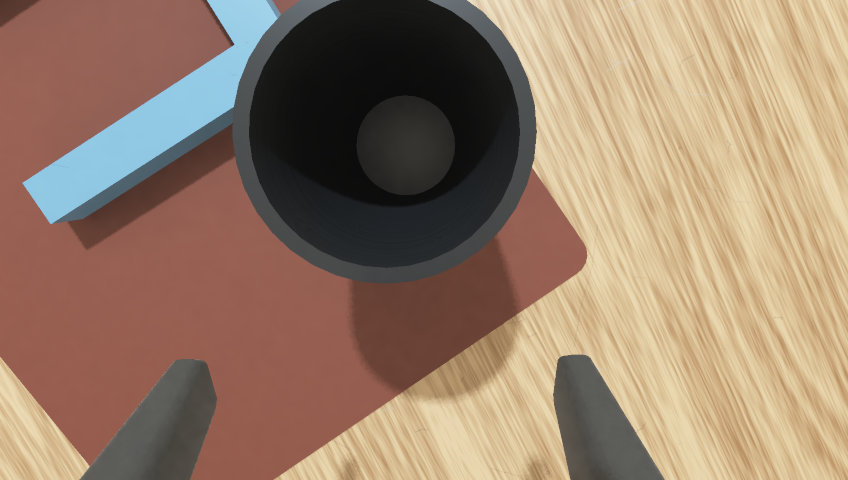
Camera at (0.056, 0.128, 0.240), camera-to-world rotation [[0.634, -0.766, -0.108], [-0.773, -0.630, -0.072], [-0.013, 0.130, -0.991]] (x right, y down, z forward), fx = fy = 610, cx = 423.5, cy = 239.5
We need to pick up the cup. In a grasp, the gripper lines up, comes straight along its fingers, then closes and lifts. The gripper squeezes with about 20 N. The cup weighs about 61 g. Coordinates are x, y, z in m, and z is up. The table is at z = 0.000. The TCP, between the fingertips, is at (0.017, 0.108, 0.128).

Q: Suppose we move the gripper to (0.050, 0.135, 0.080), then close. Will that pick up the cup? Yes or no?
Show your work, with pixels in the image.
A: Open fingertips: (270, 159) and (523, 155)
Their height above the table: 0.080 m
Way in: clear.
The fingers overlap it by 0.037 m from their tips.
Width at the pads: 0.058 m
Once gripped, the pads press on it about 10° from head-on.
Weight: about 61 g
Center of mass: (398, 141)
The pads can hold that.
Answer: Yes

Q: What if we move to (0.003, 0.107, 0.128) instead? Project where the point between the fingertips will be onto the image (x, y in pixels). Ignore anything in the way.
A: (342, 440)
